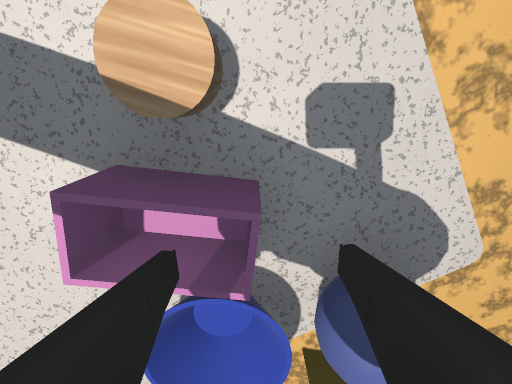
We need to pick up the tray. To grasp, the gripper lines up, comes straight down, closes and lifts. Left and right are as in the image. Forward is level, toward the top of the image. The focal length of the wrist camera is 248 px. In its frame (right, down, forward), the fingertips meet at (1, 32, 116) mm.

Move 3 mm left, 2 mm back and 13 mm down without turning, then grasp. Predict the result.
It's held firmly, and lifts cleanly.

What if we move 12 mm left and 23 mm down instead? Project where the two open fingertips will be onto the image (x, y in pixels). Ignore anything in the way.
(167, 239) and (302, 234)

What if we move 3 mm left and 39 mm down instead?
(190, 226) and (312, 222)

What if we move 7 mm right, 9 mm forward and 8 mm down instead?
(194, 238) and (348, 233)

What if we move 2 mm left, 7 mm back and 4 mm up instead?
(172, 280) and (335, 275)

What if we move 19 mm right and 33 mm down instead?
(225, 230) and (351, 226)

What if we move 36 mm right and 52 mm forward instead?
(254, 152) and (441, 146)

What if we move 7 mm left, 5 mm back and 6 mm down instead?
(167, 265) and (319, 260)
